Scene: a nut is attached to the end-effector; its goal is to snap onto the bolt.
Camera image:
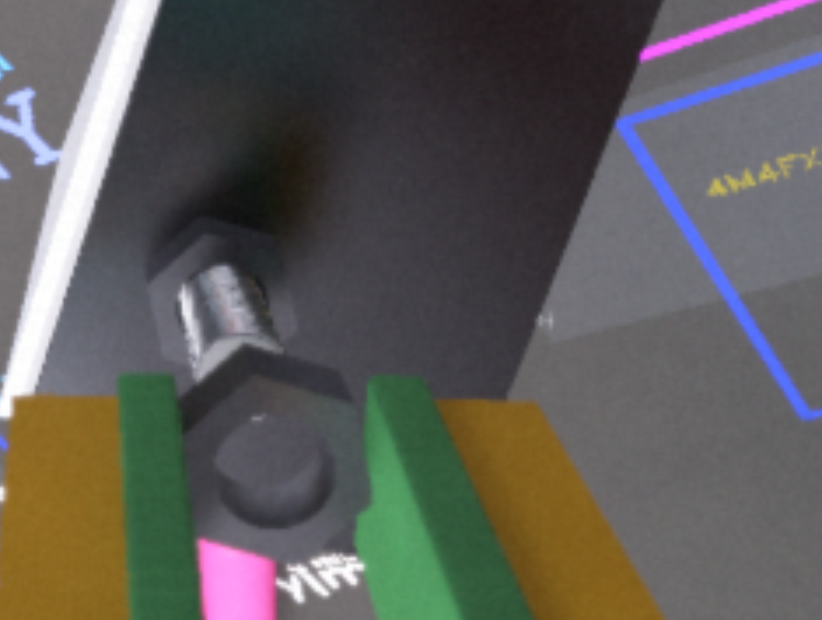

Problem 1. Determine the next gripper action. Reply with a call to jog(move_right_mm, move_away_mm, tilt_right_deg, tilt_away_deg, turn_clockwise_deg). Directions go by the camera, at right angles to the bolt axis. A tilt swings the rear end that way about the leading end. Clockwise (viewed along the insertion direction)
jog(-0.3, -0.1, 0, 0, 0)

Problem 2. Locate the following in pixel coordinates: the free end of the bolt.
(243, 378)

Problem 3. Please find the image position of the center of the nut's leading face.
(263, 433)

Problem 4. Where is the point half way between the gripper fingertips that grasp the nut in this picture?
(266, 460)

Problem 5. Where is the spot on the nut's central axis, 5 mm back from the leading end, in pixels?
(270, 456)

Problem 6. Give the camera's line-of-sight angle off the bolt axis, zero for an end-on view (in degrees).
22

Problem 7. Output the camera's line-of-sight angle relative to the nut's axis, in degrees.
24

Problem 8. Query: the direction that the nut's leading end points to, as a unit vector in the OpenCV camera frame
[0.01, -0.21, 0.98]

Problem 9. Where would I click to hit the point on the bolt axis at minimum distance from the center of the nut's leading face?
(259, 433)

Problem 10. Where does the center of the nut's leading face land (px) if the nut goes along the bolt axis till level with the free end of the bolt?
(246, 378)
